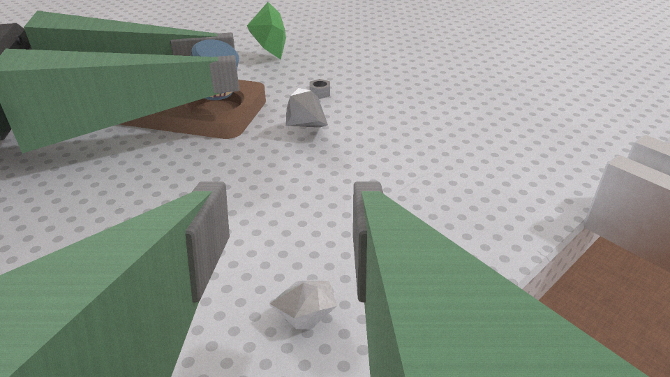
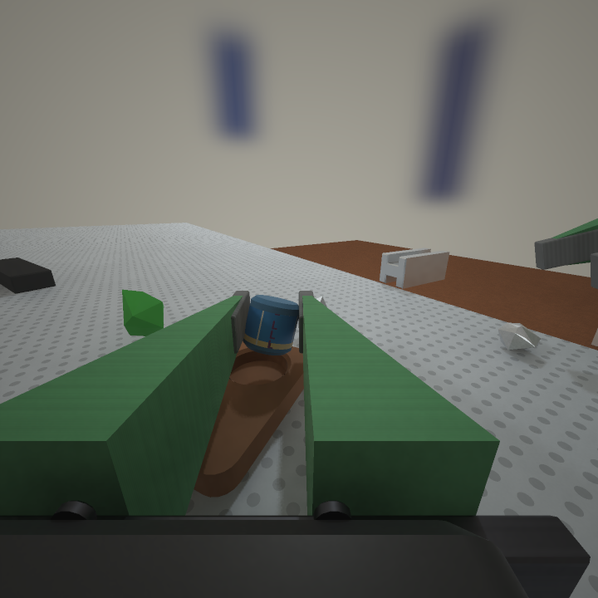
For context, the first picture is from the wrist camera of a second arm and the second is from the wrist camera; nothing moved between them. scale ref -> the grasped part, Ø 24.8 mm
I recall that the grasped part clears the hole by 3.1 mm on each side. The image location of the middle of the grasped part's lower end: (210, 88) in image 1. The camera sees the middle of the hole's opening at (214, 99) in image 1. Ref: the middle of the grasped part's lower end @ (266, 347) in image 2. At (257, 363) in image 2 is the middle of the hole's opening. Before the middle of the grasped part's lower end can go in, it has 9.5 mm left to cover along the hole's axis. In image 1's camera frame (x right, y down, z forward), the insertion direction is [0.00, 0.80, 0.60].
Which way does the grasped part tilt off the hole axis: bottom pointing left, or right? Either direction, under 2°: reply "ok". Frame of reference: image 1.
Left
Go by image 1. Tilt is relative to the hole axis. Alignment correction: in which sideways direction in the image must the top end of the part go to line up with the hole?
Left
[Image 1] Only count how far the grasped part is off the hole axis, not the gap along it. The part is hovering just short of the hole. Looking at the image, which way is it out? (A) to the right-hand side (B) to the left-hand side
B
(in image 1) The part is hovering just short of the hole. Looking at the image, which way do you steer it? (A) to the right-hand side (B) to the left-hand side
A
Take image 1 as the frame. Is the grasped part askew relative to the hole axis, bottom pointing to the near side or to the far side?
Far side
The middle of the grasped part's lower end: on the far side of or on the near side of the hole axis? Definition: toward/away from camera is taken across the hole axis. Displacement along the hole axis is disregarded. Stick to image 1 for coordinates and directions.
Near side
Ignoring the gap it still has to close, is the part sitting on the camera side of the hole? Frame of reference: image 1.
Yes
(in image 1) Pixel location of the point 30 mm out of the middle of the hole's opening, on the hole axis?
(206, 49)
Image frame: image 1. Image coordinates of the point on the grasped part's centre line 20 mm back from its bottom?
(215, 58)
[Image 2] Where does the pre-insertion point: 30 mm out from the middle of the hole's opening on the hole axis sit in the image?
(254, 309)
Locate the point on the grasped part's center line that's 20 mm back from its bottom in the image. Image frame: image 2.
(274, 309)
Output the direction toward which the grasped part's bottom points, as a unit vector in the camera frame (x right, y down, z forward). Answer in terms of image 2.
[-0.22, 0.97, 0.08]
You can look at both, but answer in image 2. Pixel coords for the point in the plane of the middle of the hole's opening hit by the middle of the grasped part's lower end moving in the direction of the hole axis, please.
(267, 364)
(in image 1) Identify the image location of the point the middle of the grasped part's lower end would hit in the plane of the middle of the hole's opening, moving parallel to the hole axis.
(213, 103)
